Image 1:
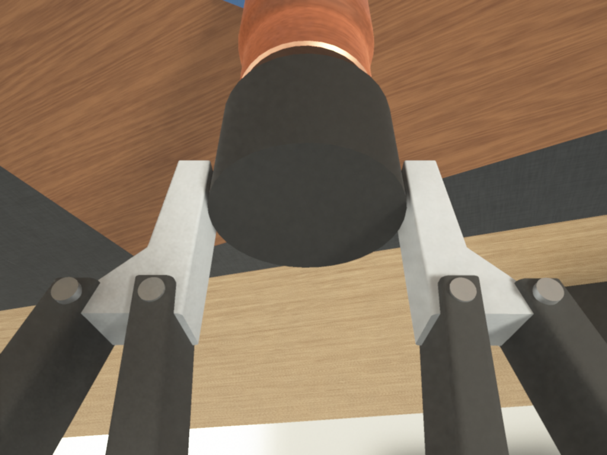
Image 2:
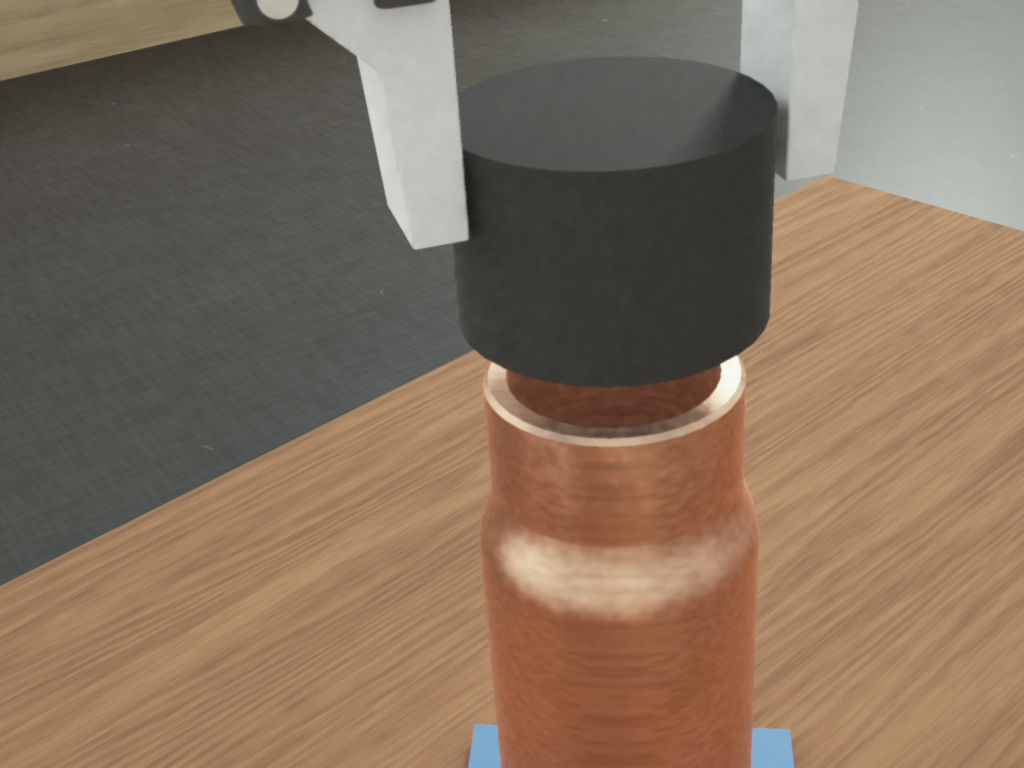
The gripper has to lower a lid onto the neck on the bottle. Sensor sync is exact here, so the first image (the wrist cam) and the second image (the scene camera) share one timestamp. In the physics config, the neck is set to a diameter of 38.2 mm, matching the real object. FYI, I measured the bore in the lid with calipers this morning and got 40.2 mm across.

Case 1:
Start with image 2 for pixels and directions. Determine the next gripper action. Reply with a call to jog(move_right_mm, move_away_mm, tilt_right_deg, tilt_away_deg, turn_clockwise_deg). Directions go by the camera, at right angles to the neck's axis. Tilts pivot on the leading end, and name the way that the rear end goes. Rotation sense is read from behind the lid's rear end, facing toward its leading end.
jog(-0.2, -0.3, 0, 0, 0)
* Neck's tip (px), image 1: x=305, y=106
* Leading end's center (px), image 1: x=307, y=128
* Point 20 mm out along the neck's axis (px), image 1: x=305, y=156
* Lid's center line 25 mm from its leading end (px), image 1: x=307, y=200
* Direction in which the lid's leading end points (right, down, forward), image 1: [0.00, -0.79, 0.61]
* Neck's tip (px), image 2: x=613, y=370
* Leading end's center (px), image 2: x=613, y=309
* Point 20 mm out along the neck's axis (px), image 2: x=609, y=244
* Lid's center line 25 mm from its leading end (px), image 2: x=608, y=142
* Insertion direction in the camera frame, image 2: [0.06, 0.86, 0.51]
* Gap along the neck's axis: 9.8 mm
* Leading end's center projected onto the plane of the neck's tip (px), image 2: x=614, y=369
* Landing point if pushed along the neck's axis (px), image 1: x=307, y=105
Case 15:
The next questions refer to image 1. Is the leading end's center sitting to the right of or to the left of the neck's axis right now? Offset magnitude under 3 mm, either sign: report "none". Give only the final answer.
none
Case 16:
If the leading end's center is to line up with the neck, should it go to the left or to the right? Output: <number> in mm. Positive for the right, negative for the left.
-0.3
